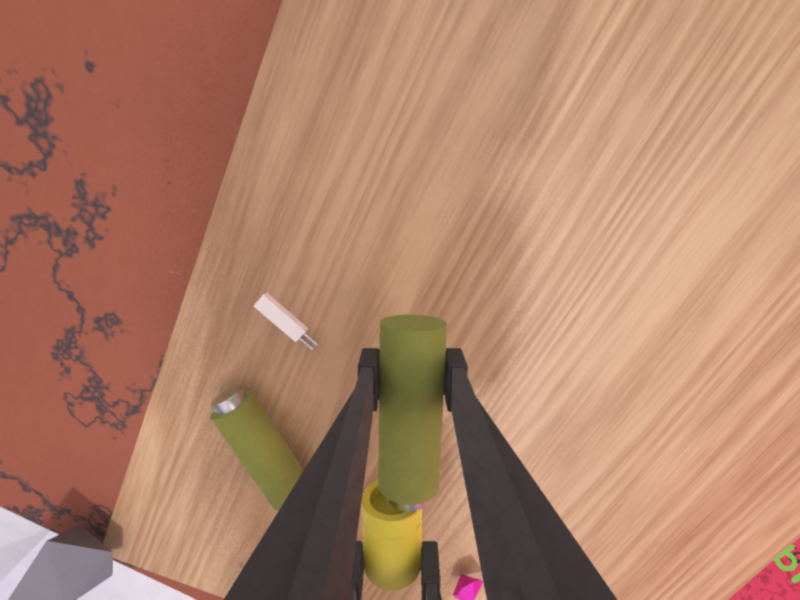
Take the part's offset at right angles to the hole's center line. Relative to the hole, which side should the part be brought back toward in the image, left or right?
Left
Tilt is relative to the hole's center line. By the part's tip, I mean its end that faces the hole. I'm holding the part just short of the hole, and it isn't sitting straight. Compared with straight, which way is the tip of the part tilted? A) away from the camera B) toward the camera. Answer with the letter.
B
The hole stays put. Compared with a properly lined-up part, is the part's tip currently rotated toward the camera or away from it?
The tip is rotated 4° toward the camera.
